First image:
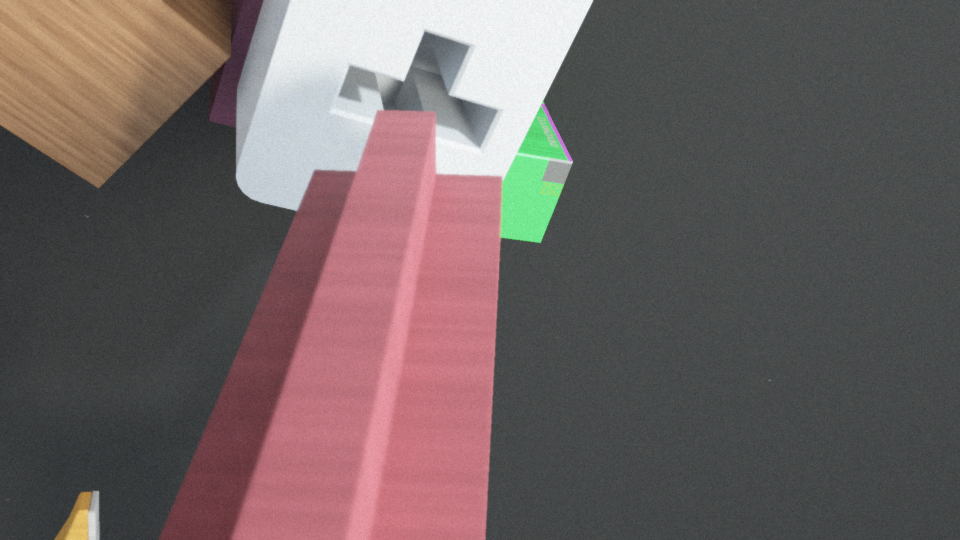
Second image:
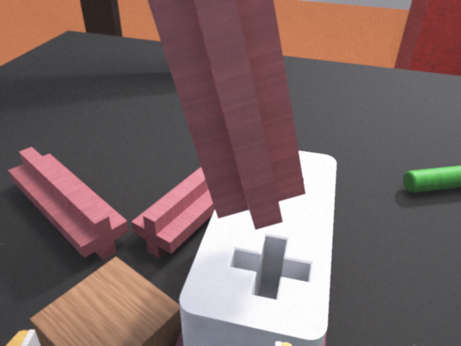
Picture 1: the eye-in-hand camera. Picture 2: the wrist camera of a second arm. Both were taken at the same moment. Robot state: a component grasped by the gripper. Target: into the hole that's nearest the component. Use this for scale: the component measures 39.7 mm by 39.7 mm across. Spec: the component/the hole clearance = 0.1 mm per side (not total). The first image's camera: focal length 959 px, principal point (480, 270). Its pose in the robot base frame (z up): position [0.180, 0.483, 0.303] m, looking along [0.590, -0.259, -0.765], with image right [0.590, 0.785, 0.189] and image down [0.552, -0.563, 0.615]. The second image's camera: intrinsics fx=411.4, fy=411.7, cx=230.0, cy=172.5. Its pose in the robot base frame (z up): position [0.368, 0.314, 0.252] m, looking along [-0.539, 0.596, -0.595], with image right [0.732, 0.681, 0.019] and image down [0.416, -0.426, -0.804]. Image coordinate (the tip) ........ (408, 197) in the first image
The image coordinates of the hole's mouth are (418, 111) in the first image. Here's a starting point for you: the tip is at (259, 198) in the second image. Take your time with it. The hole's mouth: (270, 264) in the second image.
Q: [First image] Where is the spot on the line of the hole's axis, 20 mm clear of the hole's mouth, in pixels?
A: (430, 152)
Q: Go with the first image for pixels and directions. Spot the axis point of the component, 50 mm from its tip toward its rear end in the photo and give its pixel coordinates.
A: (377, 337)
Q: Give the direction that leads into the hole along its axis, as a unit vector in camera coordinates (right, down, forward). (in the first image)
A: [-0.19, -0.62, 0.77]
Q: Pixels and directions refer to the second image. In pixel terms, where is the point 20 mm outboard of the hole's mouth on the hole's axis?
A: (273, 235)
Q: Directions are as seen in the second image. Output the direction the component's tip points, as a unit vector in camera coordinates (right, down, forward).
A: [0.23, 0.82, 0.53]
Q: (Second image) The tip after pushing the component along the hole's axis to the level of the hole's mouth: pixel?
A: (254, 261)
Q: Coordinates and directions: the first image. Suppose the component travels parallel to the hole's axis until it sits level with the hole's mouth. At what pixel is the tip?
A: (386, 103)
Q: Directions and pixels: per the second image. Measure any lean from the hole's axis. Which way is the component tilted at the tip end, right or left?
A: Right
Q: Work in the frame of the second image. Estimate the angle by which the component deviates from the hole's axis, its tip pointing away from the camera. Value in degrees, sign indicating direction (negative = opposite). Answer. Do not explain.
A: -1.8
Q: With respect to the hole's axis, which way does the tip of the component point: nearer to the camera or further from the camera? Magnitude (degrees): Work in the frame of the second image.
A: Nearer, 1.8 deg
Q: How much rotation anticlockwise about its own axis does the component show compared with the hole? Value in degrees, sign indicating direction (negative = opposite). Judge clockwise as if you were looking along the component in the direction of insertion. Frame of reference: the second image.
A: 22.4
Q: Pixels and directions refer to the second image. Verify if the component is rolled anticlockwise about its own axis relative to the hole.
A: Yes
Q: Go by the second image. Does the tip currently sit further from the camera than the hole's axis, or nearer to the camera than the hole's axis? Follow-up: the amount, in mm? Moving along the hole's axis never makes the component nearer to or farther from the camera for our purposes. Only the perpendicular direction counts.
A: Further, 0.3 mm
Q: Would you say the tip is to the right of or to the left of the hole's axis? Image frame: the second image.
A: Left
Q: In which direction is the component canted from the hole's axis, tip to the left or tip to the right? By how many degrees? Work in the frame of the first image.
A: Right, 12.1 deg
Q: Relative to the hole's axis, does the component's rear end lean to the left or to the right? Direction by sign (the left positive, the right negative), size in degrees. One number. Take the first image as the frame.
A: 12.1
